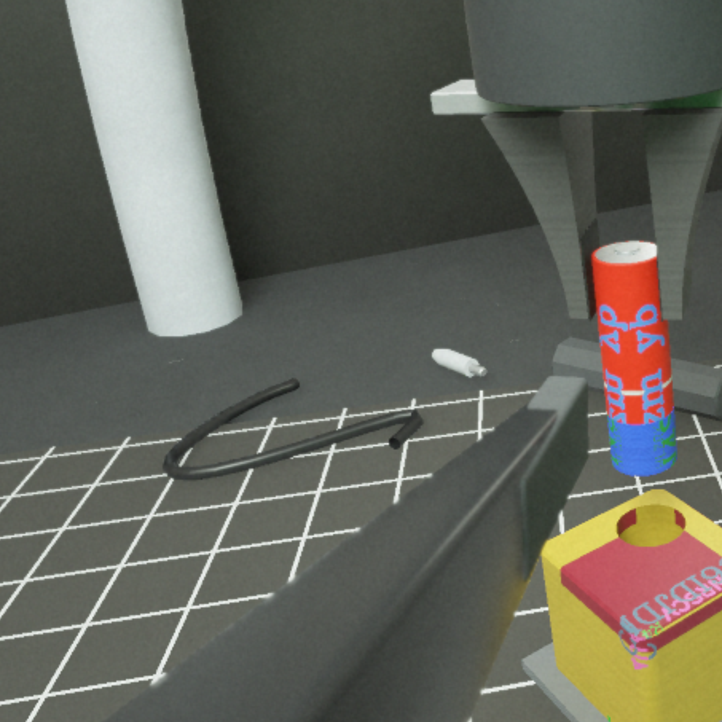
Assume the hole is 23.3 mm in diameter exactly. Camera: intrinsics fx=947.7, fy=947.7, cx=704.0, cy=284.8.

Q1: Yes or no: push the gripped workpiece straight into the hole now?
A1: No. Move the gripped workpiece 1.0 mm away from the viewer. Then slide it straight in.
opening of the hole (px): [650, 525]
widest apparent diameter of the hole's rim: 70 px
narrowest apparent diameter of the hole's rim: 42 px
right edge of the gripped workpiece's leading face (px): [677, 455]
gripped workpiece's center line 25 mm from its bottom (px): [638, 389]
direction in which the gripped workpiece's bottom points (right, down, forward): [0.05, 0.93, 0.36]
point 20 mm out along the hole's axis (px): [646, 473]
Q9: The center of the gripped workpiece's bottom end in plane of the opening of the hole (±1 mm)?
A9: no
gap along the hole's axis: 25.9 mm
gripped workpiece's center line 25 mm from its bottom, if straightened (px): [638, 389]
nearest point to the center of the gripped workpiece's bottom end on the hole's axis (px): [645, 457]
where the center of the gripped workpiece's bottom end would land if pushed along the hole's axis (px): [650, 526]
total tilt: 0.0°
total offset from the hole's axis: 1.0 mm
